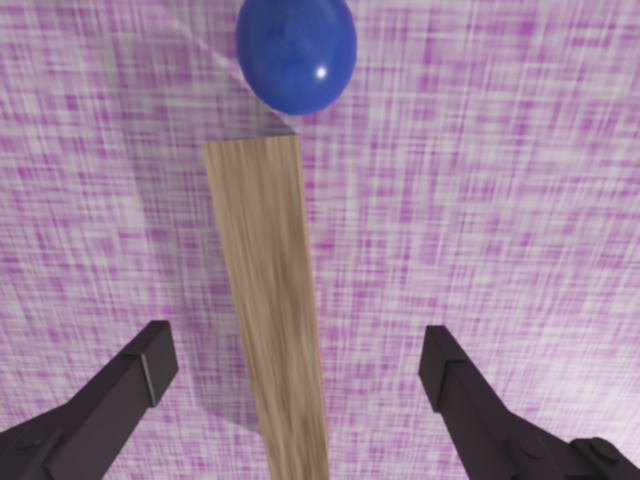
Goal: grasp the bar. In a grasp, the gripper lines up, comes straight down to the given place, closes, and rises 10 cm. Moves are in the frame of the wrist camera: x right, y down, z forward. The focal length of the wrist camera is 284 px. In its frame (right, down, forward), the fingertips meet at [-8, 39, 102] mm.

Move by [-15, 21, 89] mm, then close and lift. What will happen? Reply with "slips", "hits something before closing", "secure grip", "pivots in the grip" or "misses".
secure grip

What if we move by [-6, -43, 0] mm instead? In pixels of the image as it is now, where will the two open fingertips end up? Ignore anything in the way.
[157, 225] and [403, 230]

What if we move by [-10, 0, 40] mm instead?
[196, 315] and [372, 319]

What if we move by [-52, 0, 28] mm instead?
[92, 322] and [285, 326]
